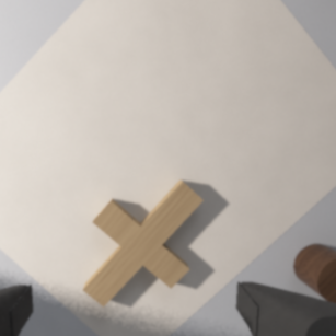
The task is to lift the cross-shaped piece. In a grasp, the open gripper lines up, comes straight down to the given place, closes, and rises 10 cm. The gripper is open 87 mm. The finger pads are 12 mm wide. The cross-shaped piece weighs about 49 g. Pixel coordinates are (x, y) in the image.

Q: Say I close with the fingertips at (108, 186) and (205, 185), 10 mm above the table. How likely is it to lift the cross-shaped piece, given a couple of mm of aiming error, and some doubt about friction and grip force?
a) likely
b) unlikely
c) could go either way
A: b
